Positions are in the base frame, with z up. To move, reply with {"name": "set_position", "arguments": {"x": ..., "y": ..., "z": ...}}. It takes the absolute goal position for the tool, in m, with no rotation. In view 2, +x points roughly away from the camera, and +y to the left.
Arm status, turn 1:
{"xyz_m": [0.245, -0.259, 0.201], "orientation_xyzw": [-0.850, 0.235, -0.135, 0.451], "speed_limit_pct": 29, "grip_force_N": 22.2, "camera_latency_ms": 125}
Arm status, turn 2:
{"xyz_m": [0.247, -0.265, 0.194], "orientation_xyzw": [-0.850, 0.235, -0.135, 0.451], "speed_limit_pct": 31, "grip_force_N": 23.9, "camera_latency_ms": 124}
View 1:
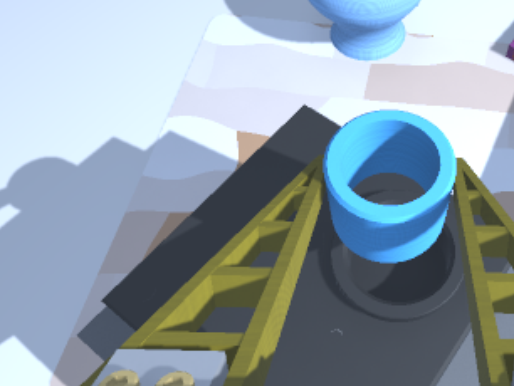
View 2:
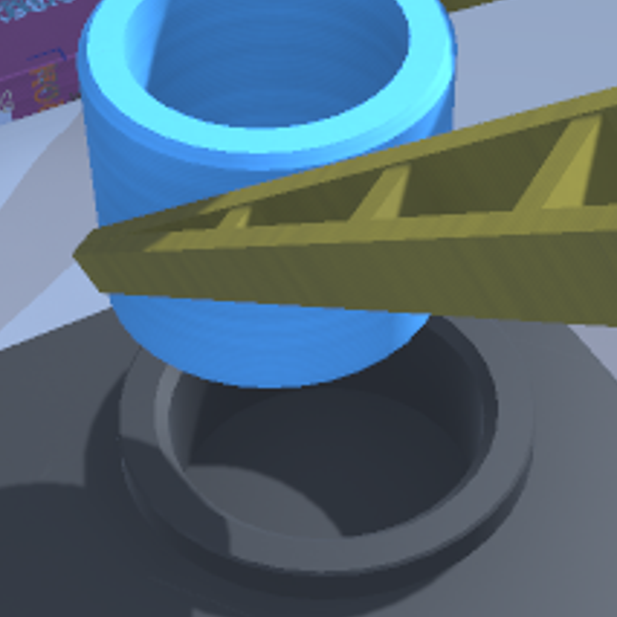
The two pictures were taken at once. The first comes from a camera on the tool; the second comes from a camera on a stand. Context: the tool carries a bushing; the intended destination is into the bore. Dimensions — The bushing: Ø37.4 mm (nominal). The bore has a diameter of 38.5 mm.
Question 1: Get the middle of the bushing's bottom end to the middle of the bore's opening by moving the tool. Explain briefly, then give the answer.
Now at [0.247, -0.265, 0.194]
Move by [0.001, -0.005, -0.026]
x: 0.247 + 0.001 = 0.248
y: -0.265 - 0.005 = -0.270
z: 0.194 - 0.026 = 0.168
=> {"name": "set_position", "arguments": {"x": 0.248, "y": -0.270, "z": 0.168}}
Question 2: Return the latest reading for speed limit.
31%
